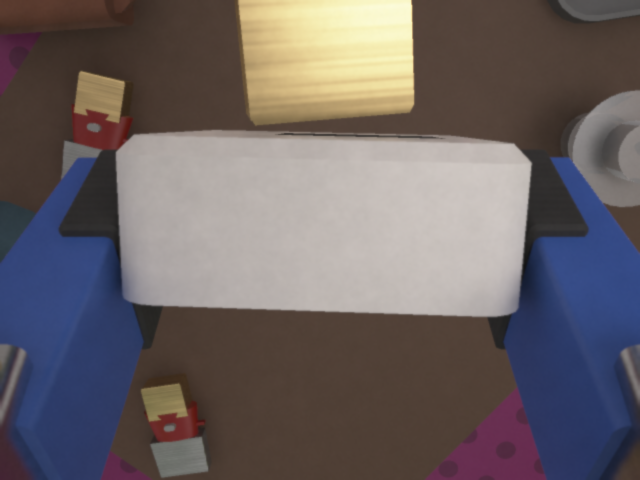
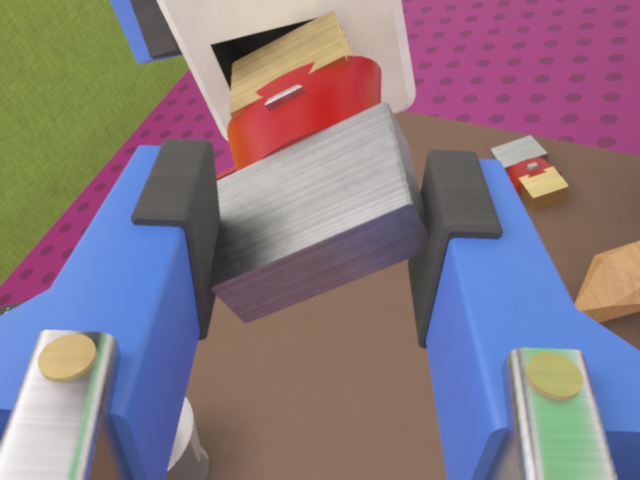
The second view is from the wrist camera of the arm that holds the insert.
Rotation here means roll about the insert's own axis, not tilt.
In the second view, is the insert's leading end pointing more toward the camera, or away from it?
away
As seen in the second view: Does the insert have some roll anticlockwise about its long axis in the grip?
yes
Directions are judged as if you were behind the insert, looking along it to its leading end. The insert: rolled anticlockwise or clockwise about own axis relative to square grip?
anticlockwise
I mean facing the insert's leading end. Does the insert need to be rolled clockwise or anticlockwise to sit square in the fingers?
anticlockwise
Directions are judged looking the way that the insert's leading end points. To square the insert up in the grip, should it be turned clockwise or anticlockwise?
clockwise
